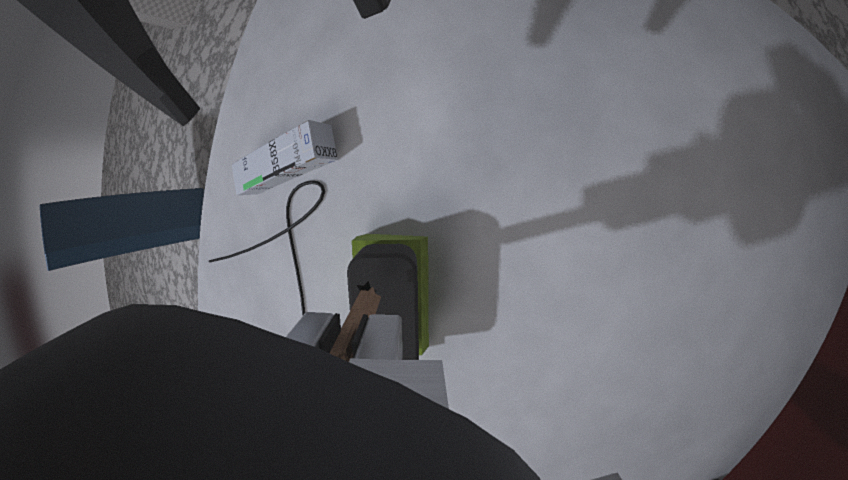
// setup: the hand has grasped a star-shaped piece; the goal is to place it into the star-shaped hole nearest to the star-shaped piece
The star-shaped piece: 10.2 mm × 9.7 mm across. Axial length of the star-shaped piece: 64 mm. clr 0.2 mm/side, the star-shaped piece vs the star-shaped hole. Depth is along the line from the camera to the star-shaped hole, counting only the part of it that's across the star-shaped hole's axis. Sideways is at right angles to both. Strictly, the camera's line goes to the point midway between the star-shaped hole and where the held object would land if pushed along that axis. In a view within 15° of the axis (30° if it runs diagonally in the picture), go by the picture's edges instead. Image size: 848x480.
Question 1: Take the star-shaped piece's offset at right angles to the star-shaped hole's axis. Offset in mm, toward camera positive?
2.3 mm
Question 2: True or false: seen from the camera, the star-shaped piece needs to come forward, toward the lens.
False
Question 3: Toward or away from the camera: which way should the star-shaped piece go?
Away from the camera
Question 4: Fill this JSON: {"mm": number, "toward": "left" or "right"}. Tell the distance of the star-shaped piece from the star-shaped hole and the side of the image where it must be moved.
{"mm": 3.0, "toward": "left"}
